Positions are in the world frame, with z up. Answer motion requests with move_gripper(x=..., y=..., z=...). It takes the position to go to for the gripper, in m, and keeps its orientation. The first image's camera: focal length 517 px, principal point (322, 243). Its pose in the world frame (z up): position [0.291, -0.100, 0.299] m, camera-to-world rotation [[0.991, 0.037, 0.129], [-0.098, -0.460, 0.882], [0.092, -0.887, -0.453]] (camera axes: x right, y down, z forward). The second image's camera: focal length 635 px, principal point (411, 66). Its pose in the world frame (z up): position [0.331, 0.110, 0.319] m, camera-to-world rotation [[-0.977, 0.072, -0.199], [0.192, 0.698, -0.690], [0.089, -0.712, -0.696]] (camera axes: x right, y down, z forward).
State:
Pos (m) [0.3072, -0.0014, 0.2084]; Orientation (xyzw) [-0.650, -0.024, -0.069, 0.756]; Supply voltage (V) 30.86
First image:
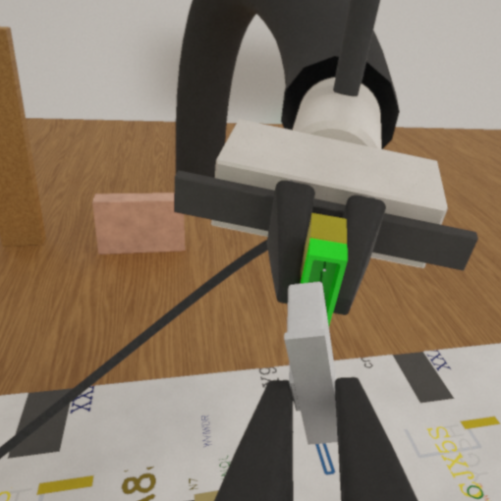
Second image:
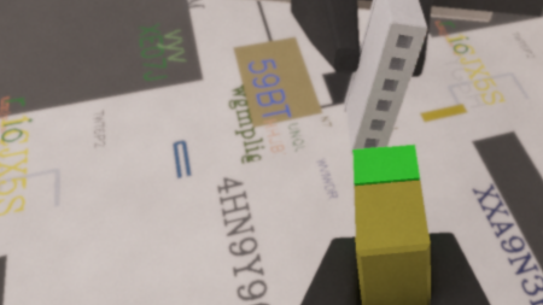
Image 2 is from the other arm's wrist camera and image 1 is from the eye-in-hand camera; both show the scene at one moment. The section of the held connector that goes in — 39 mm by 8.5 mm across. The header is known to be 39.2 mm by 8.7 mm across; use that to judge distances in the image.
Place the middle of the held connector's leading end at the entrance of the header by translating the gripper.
move_gripper(x=0.3108, y=0.0258, z=0.1993)

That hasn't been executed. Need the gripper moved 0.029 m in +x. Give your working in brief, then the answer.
Now at [0.3072, -0.0014, 0.2084]
Move by [0.0290, 0.0000, 0.0000]
x: 0.3072 + 0.0290 = 0.3362
y: -0.0014 + 0.0000 = -0.0014
z: 0.2084 + 0.0000 = 0.2084
So: move_gripper(x=0.3362, y=-0.0014, z=0.2084)
